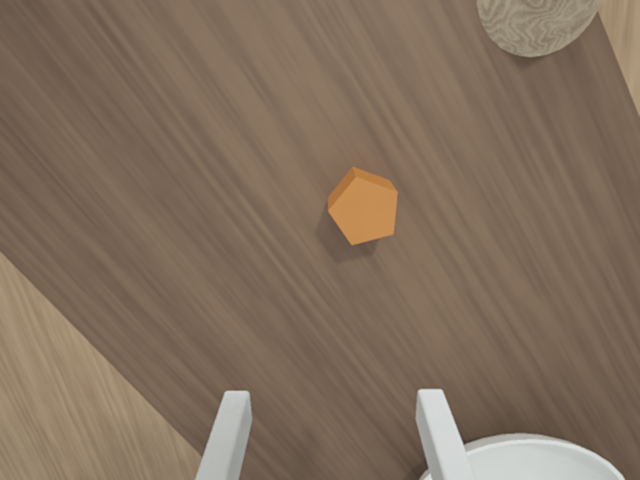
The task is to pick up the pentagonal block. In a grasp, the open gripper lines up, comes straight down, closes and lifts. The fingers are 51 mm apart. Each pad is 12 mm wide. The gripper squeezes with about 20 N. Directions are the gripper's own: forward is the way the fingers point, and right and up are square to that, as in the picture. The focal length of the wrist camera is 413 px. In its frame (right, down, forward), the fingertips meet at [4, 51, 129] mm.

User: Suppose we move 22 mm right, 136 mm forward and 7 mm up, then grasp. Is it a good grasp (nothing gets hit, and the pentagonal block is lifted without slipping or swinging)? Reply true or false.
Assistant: false

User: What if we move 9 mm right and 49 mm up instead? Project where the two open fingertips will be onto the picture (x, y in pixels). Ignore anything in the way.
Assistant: [271, 259] and [460, 256]

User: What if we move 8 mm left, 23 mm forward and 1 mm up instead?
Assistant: [240, 356] and [380, 355]

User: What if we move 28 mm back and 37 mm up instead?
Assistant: [215, 358] and [450, 356]

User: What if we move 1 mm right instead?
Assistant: [255, 403] and [419, 402]

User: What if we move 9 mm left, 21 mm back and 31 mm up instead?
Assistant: [190, 360] and [404, 357]

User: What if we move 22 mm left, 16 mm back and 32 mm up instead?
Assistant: [141, 347] and [344, 345]
